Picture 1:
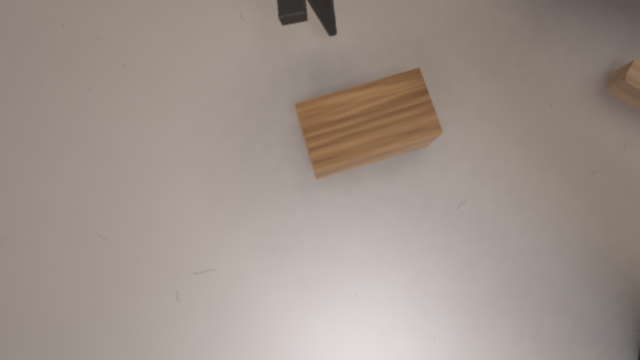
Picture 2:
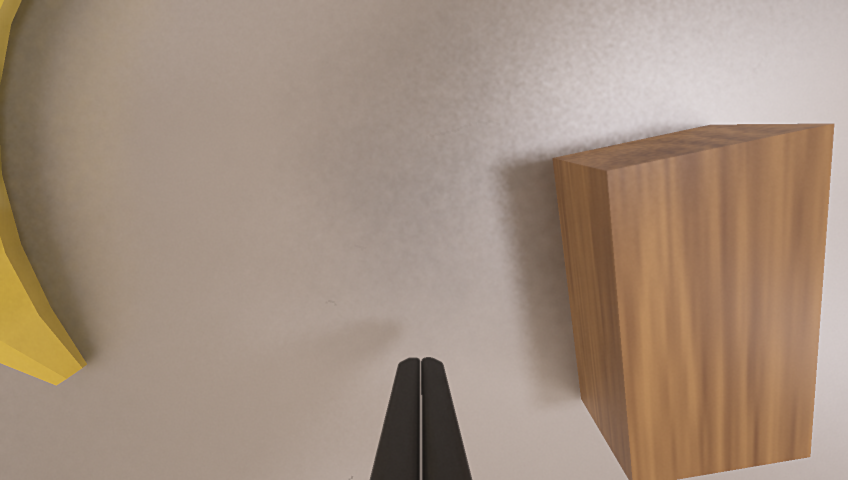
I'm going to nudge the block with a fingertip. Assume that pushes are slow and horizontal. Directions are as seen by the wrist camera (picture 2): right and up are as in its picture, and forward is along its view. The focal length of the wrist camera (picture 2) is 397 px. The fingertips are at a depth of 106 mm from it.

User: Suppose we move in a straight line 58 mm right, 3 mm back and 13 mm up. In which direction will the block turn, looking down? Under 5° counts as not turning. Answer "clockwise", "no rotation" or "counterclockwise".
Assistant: no rotation

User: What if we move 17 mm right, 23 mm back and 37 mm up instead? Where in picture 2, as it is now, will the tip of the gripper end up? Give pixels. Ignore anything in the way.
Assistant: (499, 222)

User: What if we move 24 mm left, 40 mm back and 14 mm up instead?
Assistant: (275, 358)
